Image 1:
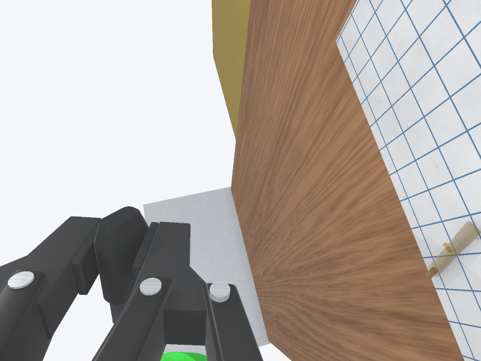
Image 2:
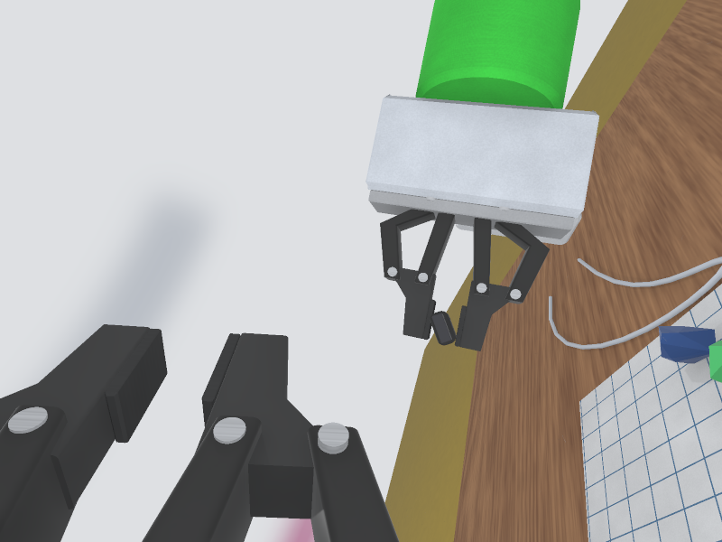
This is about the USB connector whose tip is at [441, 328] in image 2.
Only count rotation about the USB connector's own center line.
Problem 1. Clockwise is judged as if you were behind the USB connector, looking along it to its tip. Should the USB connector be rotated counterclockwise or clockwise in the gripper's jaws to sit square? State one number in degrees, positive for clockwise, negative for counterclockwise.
-31
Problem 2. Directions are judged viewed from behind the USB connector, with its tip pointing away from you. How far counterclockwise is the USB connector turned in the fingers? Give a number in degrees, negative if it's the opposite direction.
-31
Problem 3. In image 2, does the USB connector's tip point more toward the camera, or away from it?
toward
